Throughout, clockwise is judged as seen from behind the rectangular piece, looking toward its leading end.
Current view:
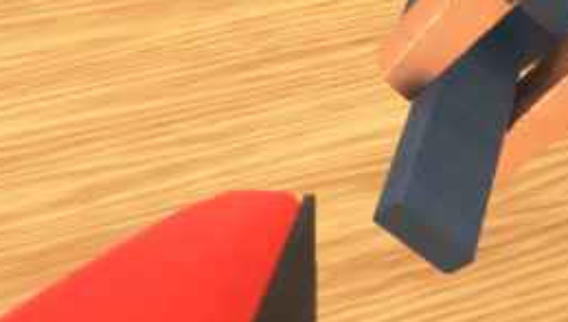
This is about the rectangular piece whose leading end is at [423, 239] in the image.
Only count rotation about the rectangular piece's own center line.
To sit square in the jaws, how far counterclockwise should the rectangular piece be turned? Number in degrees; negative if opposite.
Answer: +6.5
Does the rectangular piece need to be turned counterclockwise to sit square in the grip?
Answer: Yes
